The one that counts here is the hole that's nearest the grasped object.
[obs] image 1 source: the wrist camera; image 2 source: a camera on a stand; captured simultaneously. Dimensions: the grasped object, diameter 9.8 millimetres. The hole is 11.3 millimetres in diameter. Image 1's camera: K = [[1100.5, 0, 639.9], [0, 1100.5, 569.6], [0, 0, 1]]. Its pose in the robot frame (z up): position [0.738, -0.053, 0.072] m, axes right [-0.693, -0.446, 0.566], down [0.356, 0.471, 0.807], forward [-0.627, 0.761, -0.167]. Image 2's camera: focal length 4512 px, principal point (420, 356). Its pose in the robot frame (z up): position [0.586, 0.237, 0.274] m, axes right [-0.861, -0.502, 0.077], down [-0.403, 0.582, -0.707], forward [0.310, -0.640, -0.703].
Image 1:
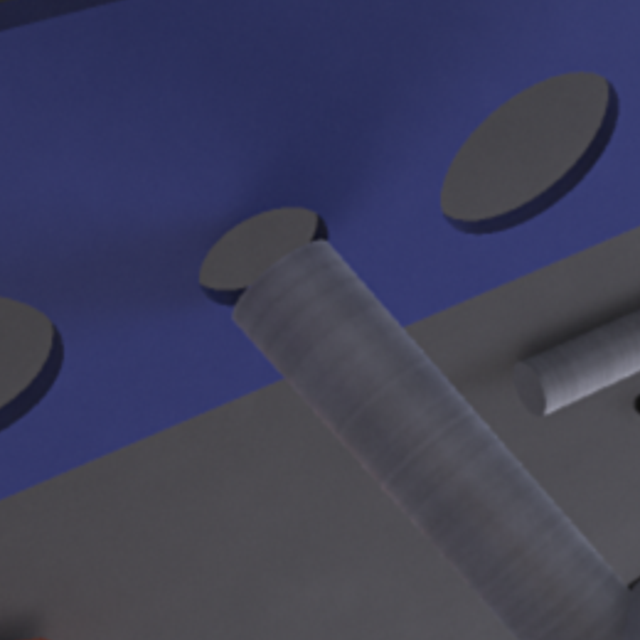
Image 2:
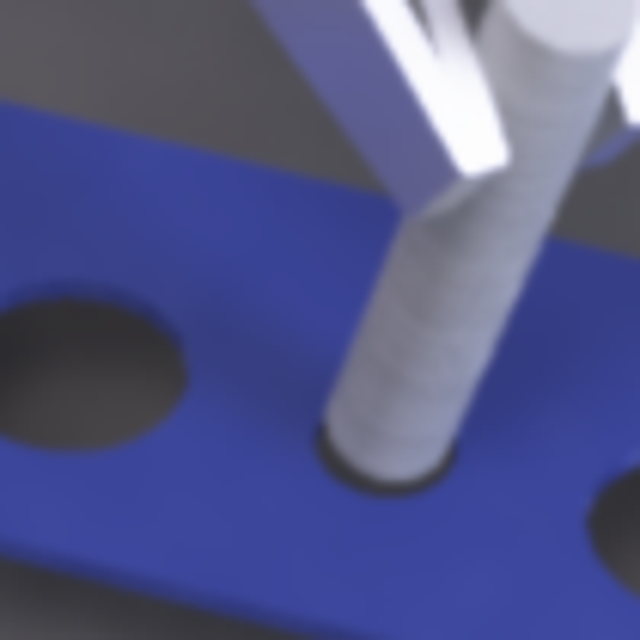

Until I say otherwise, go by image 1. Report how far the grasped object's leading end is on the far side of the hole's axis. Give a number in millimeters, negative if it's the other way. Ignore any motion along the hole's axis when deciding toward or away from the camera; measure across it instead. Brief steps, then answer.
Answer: Image 1: leading end at (282, 282), hole at (265, 258)
Image 2: leading end at (388, 424), hole at (385, 445)
Let g be the gap along the axis, d the offset away from image 1's camera, and s the offset to the right in image 1
s ≈ 0.0 mm
In image 1 it looks 2.2 mm out along the axis: 0.84 g + 0.54 d = 2.2
In image 2 it looks 1.7 mm out along the axis: 0.7 g - 0.71 d + 0.07 s = 1.7
Solving: g = 2.5 mm, d = 0.1 mm
Answer: +0.1
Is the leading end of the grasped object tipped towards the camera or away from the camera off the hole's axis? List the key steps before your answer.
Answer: If it were straight, the grasped object would be seen about 59° from end-on
It's seen about 73° from end-on
Its tail end leans 73 - 59 = 14° away from the camera, so its leading end points towards the camera
Answer: towards
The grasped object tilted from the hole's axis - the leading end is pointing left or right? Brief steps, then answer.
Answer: Leading end at (282, 282)
30 mm back along its center line: (528, 563)
If it were straight, that would be at (484, 584)
The difference has a component of 50.7 px right
At about 12.64 px/mm, that's 50.7 / 12.64 = 4.0 mm
Its tail end leans asin(4.0 / 30) = 8° that way, so its leading end points left
Answer: left
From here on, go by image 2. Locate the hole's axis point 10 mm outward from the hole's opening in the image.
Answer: (395, 354)
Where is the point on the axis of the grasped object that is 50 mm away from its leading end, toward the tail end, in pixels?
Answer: (541, 65)
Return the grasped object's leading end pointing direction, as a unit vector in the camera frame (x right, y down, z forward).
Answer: [-0.22, 0.50, 0.84]
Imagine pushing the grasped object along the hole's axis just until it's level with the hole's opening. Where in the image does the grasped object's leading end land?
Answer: (386, 446)
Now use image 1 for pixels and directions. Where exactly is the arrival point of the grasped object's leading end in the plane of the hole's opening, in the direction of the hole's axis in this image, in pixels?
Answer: (266, 259)
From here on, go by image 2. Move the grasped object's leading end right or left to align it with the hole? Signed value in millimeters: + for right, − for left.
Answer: 0.0
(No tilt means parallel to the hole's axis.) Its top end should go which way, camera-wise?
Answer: Away from the camera.
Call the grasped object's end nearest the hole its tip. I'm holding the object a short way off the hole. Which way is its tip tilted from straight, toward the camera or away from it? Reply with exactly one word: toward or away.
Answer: away
